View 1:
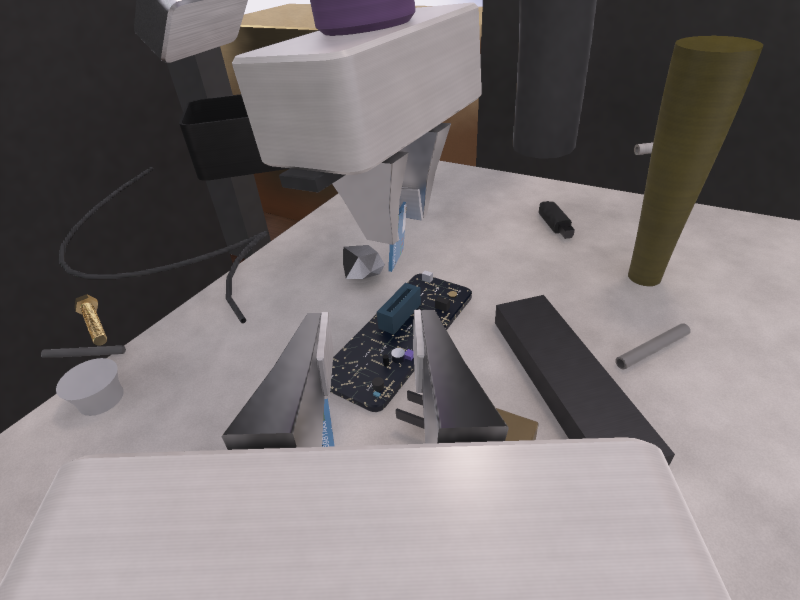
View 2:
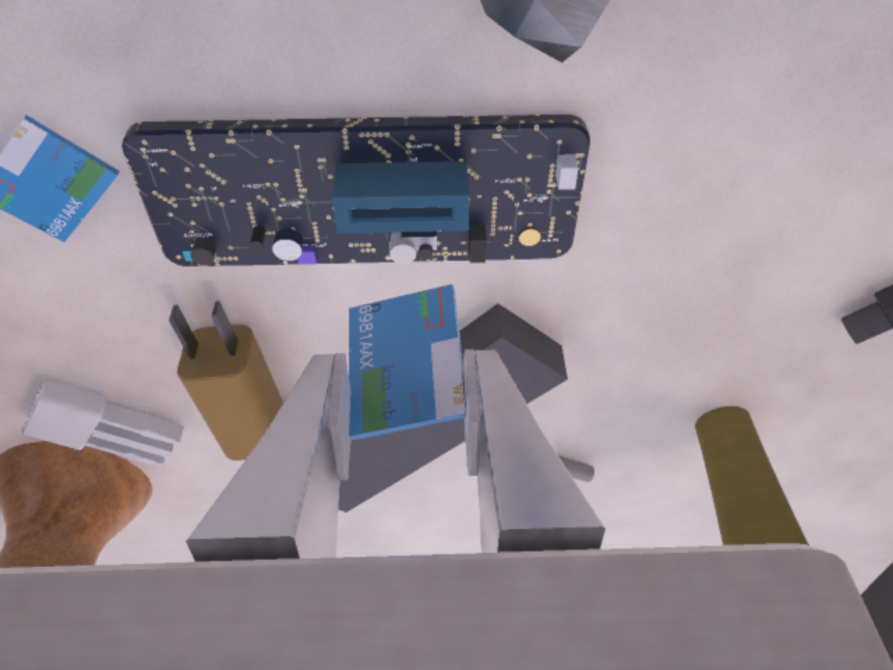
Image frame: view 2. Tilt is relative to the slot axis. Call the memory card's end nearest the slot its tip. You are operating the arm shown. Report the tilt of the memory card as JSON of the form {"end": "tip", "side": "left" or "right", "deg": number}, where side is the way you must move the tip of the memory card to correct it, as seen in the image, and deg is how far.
{"end": "tip", "side": "right", "deg": 2.8}
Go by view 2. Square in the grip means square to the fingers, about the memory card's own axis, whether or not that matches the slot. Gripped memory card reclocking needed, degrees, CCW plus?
-15.8°
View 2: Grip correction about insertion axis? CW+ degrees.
+15.8°
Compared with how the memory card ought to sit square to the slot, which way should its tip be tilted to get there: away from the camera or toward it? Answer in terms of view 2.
Away from the camera
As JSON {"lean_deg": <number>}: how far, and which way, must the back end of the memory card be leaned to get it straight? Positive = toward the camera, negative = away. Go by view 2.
{"lean_deg": 6.1}
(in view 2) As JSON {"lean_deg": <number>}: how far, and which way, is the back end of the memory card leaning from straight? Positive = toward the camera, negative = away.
{"lean_deg": -6.1}
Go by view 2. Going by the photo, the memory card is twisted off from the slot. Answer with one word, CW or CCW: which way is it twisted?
CCW
